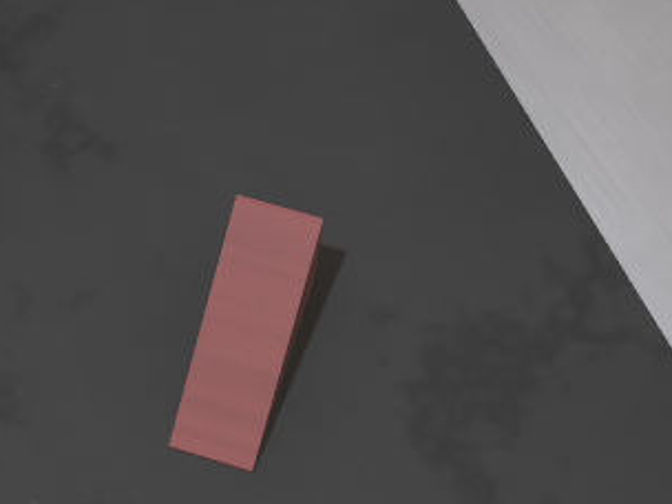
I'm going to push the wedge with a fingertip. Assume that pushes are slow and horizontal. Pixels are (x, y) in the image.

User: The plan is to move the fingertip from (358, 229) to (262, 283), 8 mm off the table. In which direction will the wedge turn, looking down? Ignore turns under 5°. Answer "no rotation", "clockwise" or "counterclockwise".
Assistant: counterclockwise

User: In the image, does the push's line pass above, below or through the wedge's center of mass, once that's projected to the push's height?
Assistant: Above it

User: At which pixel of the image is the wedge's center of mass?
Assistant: (254, 315)

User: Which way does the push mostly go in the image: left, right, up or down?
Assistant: left
